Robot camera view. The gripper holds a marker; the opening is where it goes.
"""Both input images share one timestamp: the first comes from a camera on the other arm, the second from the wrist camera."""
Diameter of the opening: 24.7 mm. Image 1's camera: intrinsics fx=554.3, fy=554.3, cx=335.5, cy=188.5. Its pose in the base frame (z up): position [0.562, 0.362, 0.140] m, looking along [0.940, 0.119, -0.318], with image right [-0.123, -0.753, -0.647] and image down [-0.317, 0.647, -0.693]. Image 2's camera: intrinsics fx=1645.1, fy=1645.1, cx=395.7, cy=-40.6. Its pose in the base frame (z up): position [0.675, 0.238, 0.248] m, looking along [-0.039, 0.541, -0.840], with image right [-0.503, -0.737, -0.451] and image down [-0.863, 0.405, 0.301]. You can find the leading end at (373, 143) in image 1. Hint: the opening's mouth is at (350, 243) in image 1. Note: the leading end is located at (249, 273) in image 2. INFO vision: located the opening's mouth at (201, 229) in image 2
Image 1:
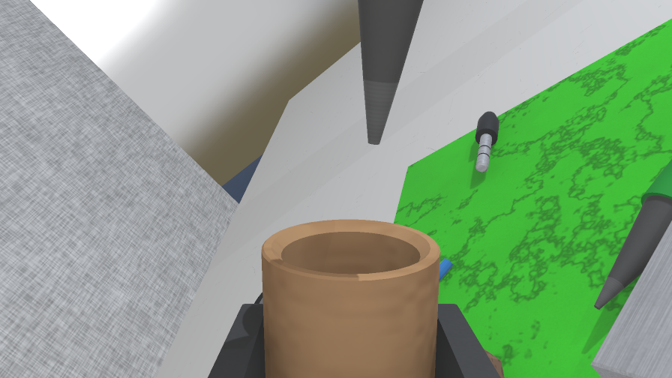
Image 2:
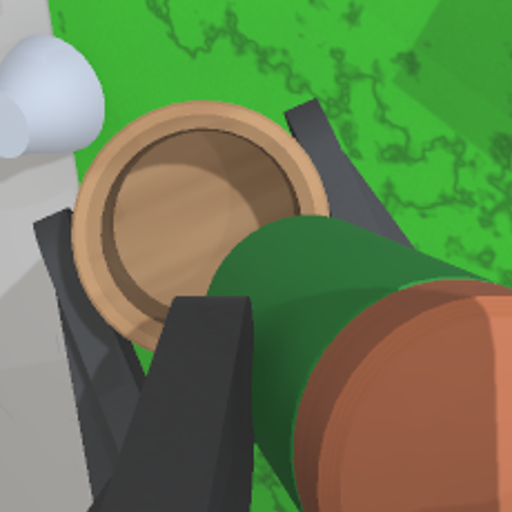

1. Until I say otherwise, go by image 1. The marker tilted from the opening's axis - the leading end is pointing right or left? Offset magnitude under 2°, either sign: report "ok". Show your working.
Leading end at (373, 143)
20 mm back along its center line: (388, 12)
If it were straight, that would be at (375, 12)
The difference has a component of 12.5 px right
At about 6.69 px/mm, that's 12.5 / 6.69 = 1.9 mm
Its back end leans asin(1.9 / 20) = 5° that way, so its leading end points left
Answer: Left
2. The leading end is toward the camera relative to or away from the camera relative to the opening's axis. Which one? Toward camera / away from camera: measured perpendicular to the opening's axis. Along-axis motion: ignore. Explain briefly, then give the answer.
Leading end at (373, 143), opening at (350, 243)
Gap along the axis ≈ 19.0 mm
Pushed straight in, it lands at (372, 255)
Its miss has a component of 11.3 px toward the camera
Scale that way ≈ 1.96 px/mm
Offset = 11.3 / 1.96 = 5.8 mm
Answer: Toward
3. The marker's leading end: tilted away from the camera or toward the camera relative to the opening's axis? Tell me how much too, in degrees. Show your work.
If it were straight, the marker would be seen about 81° from end-on
It's seen about 77° from end-on
Its back end leans 81 - 77 = 4° toward the camera, so its leading end points away from the camera
Answer: Away, 4°
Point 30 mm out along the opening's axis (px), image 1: (351, 71)
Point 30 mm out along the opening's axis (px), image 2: (197, 242)
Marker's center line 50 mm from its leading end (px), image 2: (328, 338)
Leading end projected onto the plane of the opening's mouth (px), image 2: (247, 262)
